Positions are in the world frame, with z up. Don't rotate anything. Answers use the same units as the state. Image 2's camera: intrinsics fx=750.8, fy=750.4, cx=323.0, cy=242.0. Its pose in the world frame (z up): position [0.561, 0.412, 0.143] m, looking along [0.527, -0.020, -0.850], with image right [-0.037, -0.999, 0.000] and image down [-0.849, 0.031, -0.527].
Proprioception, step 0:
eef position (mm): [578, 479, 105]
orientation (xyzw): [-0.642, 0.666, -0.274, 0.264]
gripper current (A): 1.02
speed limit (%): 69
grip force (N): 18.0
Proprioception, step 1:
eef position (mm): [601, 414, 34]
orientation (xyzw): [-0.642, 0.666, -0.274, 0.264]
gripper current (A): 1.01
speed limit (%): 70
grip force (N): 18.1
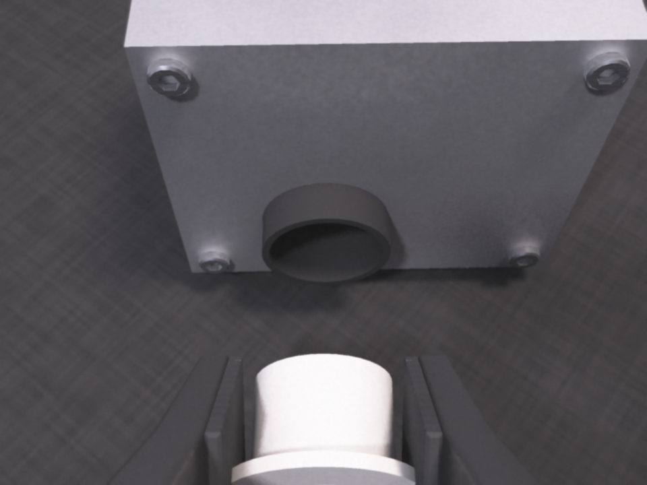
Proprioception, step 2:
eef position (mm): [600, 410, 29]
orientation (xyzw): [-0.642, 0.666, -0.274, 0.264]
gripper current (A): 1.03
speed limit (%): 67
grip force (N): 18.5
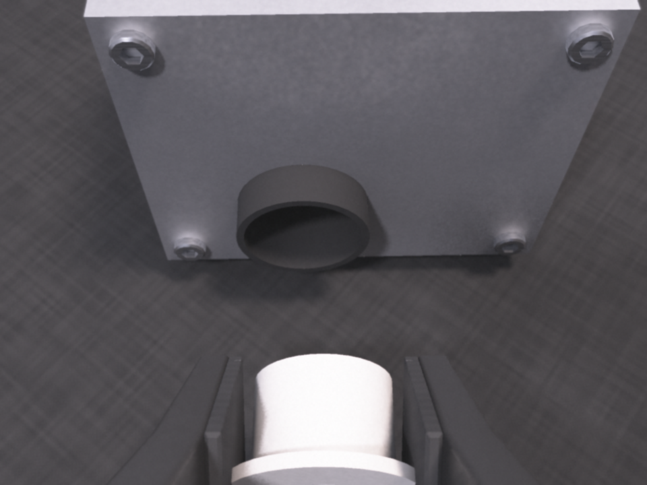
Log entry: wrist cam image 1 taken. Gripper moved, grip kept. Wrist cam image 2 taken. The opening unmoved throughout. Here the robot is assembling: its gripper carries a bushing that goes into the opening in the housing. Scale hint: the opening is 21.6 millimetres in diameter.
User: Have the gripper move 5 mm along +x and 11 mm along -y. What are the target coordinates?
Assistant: [605, 399, 29]

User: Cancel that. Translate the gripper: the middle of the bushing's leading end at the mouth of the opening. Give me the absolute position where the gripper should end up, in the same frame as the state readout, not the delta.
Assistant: [630, 413, 24]

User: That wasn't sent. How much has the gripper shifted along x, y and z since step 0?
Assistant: [22, -69, -76]
